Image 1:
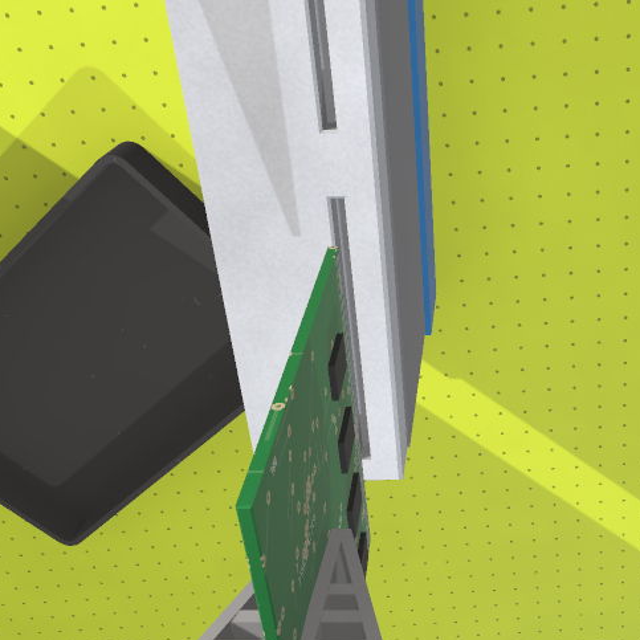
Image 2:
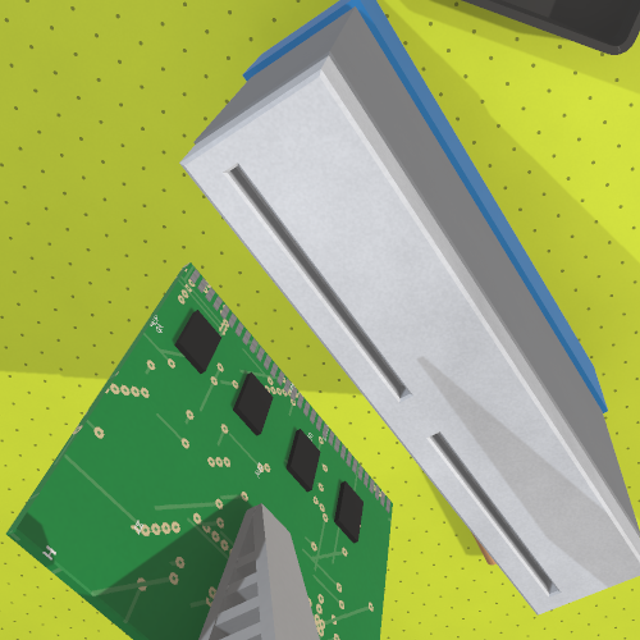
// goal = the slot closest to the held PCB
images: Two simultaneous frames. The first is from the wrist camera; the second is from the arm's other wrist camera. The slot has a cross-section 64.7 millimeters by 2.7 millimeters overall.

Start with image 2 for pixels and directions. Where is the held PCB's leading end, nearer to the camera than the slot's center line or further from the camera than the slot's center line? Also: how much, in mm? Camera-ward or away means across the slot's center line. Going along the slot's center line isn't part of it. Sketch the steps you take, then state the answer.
Image 2: leading end at (298, 395), slot at (325, 293)
Image 1: leading end at (351, 408), slot at (352, 342)
Let g be the gap along the axis, d the offset away from image 2's camera, and s the offset to the right in image 2
s ≈ -0.3 mm
In image 2 it looks 19.8 mm out along the axis: 0.48 g + 0.88 d = 19.8
In image 1 it looks 11.5 mm out along the axis: 0.52 g - 0.75 d - 0.41 s = 11.5
Solving: g = 30.4 mm, d = 5.9 mm
Answer: Further, 5.9 mm
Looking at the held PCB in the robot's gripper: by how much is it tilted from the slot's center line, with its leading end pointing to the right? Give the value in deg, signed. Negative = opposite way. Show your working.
Leading end at (298, 395)
20 mm back along its center line: (277, 465)
If it were straight, that would be at (280, 464)
The difference has a component of 2.3 px to the left
At about 6.09 px/mm, that's 2.3 / 6.09 = 0.4 mm
Its back end leans asin(0.4 / 20) = 1° that way, so its leading end points to the right
Answer: 1
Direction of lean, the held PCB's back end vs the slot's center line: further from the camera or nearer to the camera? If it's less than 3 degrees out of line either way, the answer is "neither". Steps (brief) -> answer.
If it were straight, the held PCB would be seen about 36° from end-on
It's seen about 37° from end-on
Its back end leans 37 - 36 = 1° further from the camera, so its leading end points nearer to the camera
Answer: neither
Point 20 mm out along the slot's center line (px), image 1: (337, 393)
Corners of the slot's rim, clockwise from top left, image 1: (329, 199), (343, 199), (370, 460), (359, 460)
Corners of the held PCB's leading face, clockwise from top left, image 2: (188, 270), (195, 266), (390, 499), (383, 502)
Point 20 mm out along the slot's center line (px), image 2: (313, 340)
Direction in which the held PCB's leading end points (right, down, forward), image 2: [0.03, -0.53, 0.85]
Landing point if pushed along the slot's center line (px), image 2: (318, 316)
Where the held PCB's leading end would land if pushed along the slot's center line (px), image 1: (372, 327)
